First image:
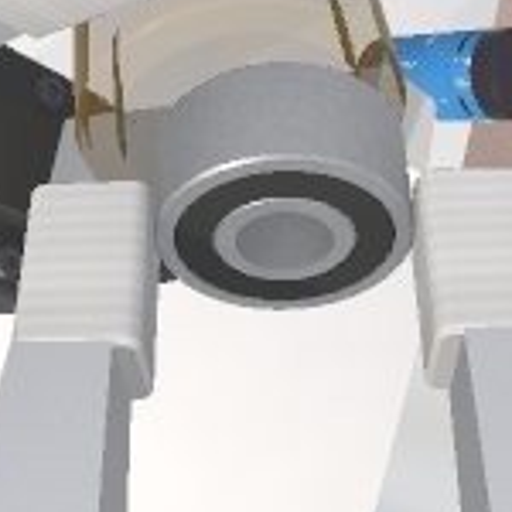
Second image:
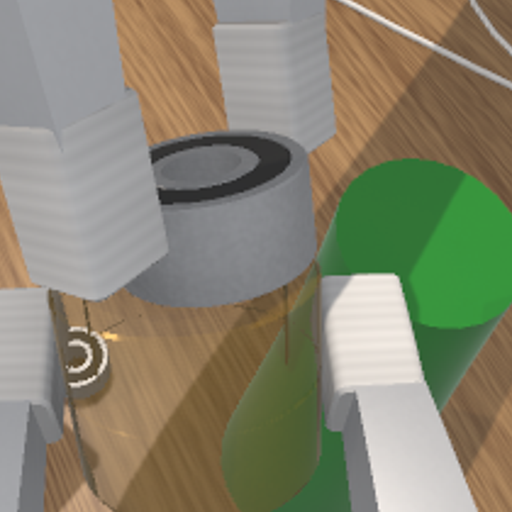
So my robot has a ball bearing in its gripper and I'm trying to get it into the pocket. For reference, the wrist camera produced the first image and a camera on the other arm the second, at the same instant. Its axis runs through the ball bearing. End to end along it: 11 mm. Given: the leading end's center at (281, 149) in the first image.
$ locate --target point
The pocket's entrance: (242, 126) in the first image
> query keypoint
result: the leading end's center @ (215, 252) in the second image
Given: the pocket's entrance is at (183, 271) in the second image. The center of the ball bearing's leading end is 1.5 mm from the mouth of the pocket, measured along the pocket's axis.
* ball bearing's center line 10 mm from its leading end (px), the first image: (284, 235)
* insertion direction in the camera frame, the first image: [-0.14, -0.82, 0.56]
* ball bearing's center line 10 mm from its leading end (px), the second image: (202, 171)
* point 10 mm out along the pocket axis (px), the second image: (174, 187)
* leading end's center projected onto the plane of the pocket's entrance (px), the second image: (216, 264)
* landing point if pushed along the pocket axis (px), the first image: (279, 137)

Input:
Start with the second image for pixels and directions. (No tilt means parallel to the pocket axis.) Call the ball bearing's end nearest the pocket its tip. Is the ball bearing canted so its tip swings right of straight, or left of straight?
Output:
Right

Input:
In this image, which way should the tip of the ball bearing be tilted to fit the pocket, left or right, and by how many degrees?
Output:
Left, 4.5 degrees

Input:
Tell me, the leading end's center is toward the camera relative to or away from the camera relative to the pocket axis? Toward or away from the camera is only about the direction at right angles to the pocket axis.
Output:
away

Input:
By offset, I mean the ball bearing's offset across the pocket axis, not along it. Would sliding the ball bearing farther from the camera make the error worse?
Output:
Yes

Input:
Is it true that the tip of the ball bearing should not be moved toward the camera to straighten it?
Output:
No

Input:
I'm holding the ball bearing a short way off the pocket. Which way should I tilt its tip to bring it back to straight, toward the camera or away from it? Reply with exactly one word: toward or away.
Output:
toward

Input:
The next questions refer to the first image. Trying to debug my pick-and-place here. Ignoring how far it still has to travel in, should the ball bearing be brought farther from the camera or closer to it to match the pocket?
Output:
Closer

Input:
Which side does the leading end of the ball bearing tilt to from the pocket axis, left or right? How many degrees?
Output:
6.5° right

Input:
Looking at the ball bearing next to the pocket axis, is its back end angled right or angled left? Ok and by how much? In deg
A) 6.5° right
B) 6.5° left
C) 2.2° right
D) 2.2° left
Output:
B
